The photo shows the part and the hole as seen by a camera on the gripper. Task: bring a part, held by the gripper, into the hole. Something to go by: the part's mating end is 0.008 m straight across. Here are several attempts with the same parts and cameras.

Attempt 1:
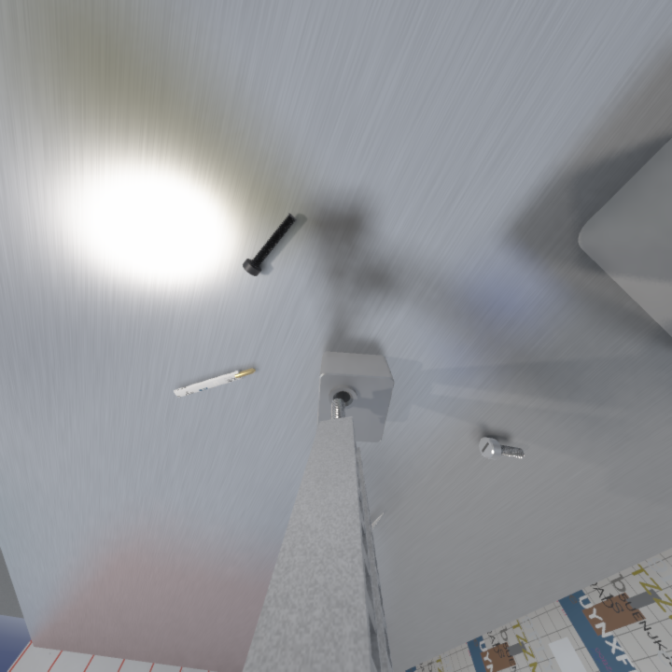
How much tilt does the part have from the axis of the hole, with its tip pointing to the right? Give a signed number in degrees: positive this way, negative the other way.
+0.7
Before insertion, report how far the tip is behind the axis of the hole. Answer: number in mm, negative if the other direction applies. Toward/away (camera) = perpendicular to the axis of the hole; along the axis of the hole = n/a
+2
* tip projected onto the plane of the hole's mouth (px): (338, 402)

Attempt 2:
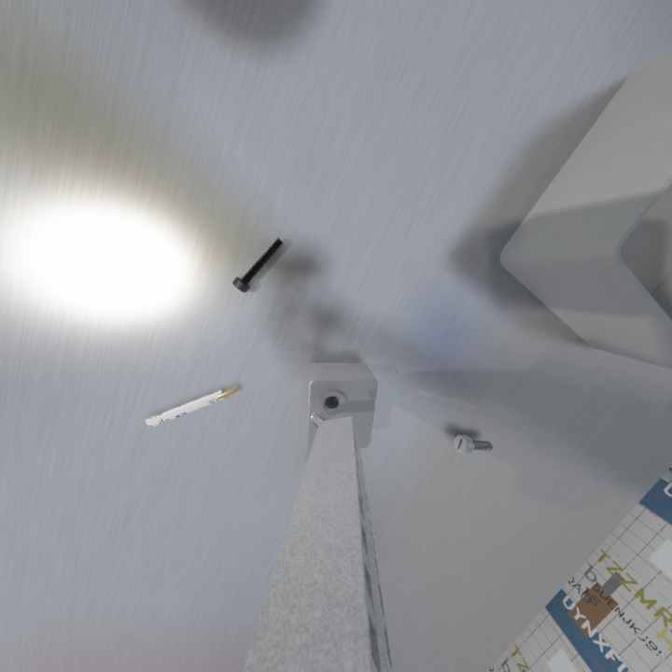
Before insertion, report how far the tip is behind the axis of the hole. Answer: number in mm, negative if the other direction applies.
+1
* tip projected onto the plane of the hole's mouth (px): (316, 408)

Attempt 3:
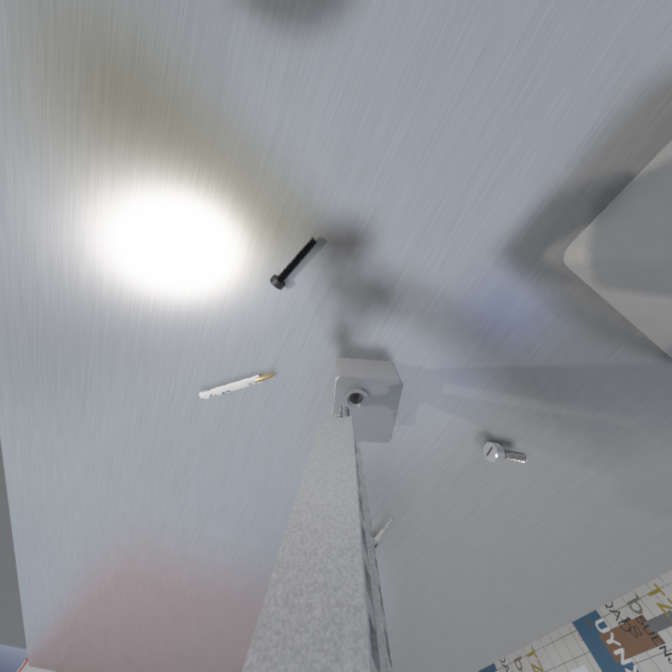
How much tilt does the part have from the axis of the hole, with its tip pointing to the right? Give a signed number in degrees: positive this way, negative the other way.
+5.9
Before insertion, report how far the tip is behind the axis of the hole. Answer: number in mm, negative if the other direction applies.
-2
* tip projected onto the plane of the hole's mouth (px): (343, 397)

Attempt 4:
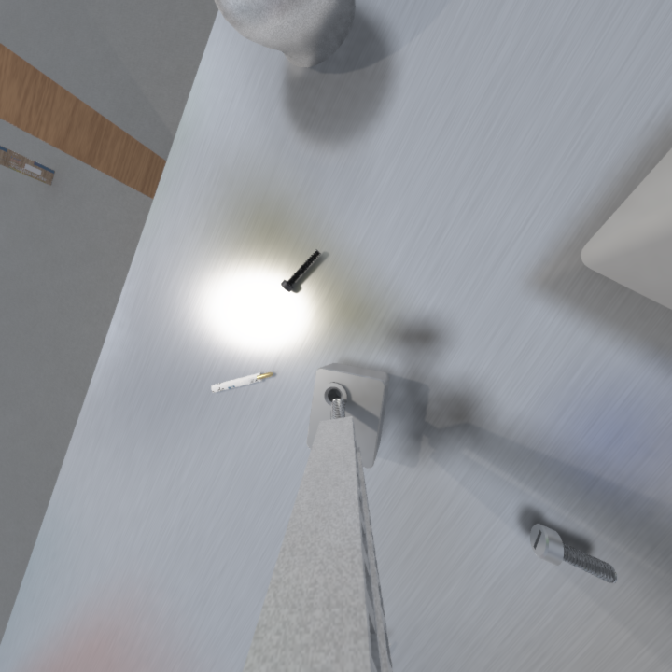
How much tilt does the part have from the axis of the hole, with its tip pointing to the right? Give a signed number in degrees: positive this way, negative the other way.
-15.9
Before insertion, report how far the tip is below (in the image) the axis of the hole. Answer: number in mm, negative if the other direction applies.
+3
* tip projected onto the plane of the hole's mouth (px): (339, 402)
